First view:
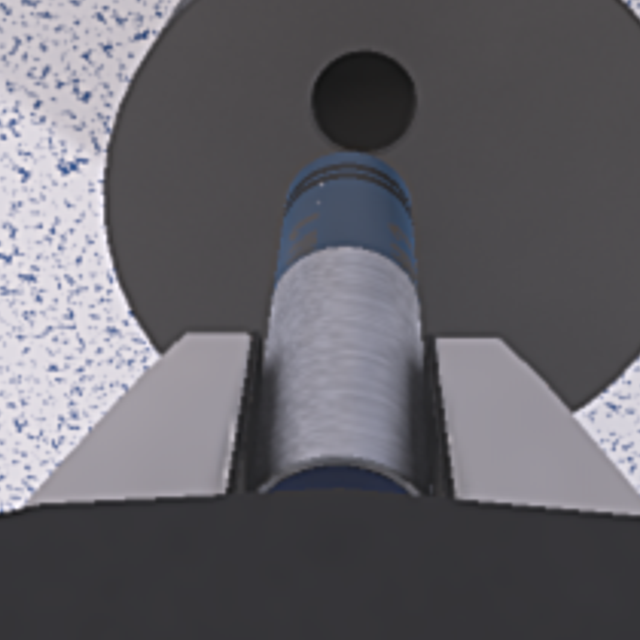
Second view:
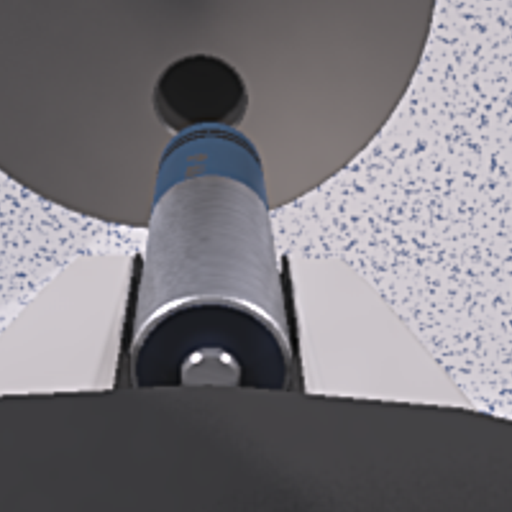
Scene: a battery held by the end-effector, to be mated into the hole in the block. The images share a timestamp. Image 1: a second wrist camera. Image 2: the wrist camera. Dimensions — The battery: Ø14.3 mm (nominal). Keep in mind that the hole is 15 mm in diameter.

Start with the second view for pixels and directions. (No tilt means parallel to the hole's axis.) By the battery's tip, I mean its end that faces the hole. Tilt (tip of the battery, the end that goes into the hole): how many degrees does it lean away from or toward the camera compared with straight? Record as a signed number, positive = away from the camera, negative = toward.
5°

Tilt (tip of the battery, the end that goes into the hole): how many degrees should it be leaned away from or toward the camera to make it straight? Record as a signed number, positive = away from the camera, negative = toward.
-5°

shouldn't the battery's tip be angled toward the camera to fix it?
yes

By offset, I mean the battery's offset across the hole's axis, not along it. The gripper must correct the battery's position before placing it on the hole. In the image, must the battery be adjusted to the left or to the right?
To the left

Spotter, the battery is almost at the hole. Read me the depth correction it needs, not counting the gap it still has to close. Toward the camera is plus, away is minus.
-1.7 mm
